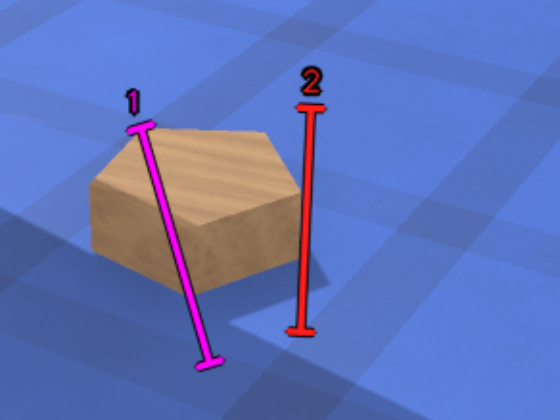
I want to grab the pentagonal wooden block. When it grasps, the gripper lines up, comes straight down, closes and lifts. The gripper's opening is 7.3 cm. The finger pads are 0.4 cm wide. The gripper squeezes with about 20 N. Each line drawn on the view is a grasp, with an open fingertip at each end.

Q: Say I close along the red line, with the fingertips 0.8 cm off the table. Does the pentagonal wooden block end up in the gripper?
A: No.
